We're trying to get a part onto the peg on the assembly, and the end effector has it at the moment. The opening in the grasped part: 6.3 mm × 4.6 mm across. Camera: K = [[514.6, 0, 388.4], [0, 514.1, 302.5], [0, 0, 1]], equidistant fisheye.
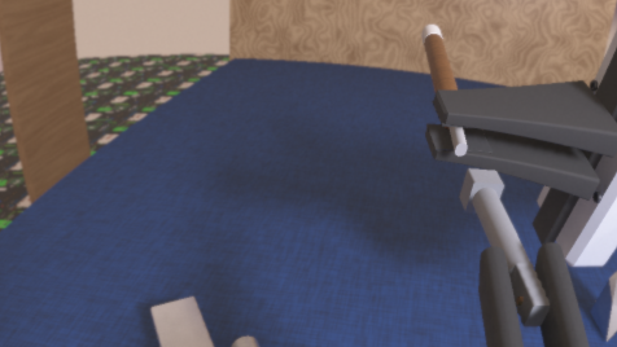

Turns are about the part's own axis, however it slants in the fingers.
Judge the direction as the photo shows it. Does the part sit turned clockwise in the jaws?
yes
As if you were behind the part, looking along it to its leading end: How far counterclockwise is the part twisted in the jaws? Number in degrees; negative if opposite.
-15
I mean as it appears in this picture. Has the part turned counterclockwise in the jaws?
no
